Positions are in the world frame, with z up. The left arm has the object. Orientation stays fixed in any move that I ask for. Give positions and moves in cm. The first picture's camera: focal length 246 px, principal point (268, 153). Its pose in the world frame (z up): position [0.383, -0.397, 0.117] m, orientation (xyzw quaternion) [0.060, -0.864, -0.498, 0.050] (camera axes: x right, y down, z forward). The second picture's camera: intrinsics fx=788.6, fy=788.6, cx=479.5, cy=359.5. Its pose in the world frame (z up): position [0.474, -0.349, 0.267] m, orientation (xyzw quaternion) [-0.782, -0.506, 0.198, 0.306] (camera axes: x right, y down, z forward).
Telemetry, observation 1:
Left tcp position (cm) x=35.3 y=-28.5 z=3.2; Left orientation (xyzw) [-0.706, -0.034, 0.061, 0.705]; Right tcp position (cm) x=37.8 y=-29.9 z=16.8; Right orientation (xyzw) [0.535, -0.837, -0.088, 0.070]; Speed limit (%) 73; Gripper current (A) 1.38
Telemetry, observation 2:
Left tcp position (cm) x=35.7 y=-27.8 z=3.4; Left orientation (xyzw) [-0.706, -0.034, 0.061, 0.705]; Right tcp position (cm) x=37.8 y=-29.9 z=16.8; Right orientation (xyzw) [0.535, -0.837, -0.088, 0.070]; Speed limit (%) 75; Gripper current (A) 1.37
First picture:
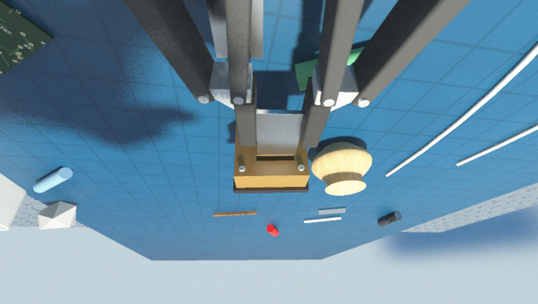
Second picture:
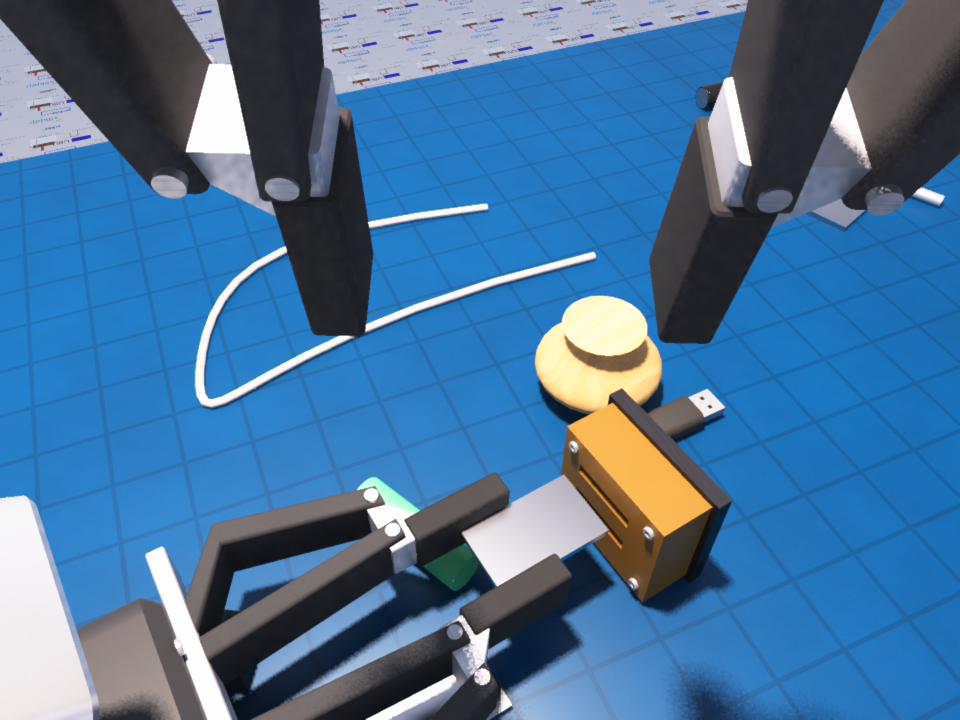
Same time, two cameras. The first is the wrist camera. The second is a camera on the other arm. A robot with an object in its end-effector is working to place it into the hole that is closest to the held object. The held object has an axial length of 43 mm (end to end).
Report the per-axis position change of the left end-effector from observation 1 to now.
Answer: x=0.4 y=0.7 z=0.2
